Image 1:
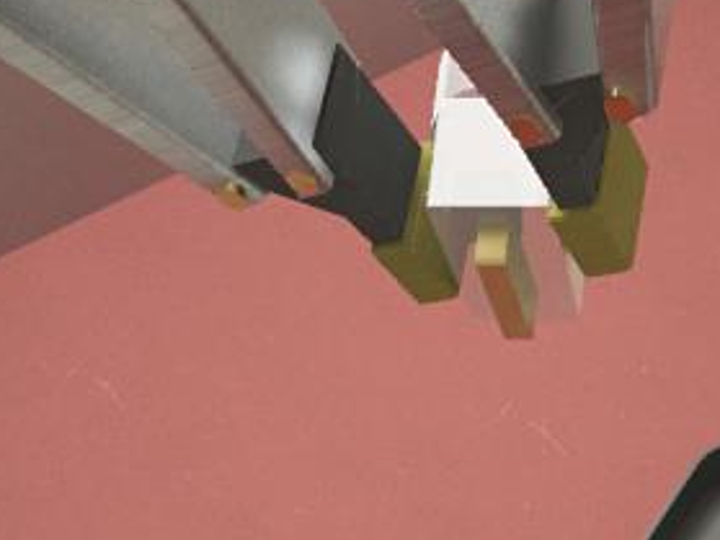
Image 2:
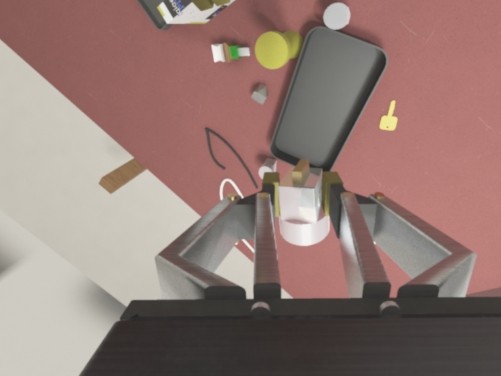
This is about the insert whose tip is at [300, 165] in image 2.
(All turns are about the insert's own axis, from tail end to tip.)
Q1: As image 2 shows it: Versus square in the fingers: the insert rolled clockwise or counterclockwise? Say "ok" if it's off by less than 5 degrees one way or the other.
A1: Clockwise
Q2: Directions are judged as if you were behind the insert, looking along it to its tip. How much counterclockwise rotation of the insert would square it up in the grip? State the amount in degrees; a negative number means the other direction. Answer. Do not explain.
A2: -18
